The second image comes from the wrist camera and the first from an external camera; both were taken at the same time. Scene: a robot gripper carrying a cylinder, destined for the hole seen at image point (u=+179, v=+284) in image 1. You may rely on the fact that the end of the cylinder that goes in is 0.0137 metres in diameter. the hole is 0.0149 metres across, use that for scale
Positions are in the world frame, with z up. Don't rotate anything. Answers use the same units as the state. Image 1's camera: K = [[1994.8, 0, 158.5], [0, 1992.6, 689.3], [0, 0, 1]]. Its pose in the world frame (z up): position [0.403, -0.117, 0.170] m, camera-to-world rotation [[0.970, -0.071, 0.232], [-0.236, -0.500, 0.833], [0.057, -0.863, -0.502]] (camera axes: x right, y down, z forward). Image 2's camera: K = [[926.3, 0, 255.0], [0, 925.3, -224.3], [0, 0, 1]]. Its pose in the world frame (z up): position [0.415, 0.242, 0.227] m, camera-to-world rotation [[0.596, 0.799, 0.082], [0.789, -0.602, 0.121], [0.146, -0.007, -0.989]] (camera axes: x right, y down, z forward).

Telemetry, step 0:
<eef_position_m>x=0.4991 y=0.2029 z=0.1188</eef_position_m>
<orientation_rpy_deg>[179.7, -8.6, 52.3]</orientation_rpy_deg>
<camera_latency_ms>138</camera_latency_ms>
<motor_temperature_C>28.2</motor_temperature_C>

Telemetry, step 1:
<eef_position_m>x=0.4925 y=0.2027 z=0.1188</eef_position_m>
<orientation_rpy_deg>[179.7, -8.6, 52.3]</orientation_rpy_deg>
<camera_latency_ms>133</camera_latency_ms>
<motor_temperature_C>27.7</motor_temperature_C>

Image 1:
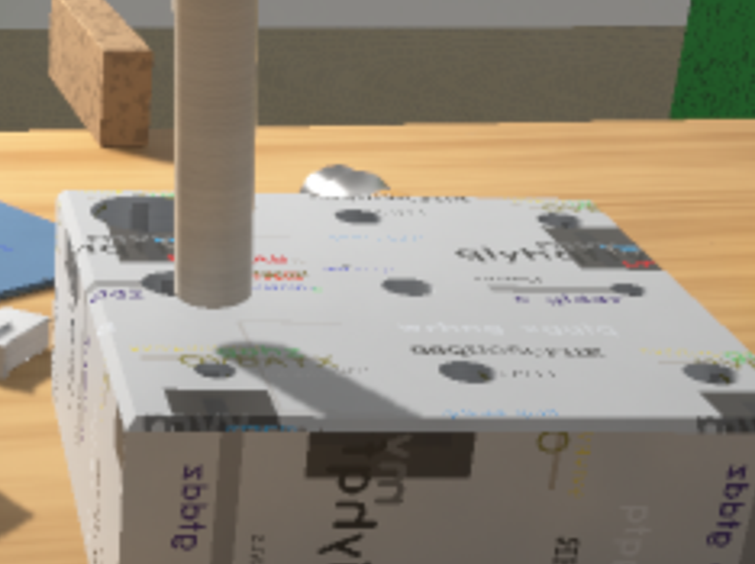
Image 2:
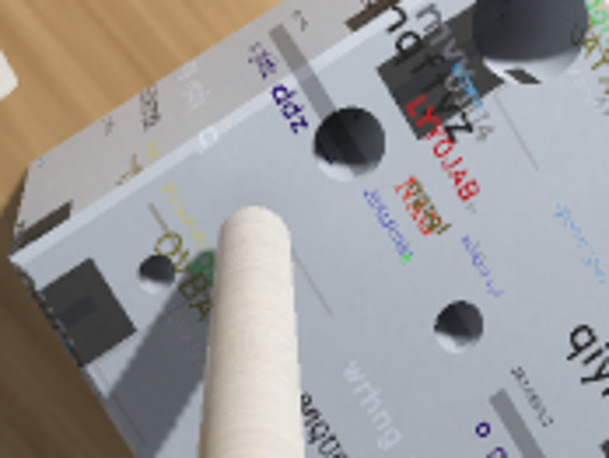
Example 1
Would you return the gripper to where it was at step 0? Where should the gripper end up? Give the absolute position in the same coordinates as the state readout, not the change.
x=0.4991 y=0.2029 z=0.1188
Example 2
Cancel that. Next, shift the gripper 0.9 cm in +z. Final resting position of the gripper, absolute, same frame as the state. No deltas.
x=0.4925 y=0.2027 z=0.1278
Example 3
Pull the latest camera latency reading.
133 ms
